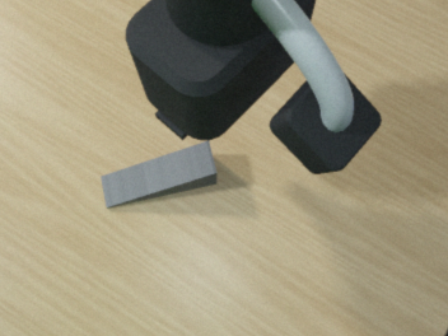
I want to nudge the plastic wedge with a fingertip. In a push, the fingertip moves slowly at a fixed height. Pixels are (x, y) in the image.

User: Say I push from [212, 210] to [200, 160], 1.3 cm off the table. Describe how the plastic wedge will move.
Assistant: It slides, and turns counterclockwise by about 35° (seen from above).

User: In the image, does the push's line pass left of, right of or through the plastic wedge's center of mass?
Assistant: Right of it

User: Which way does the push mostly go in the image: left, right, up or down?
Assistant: up
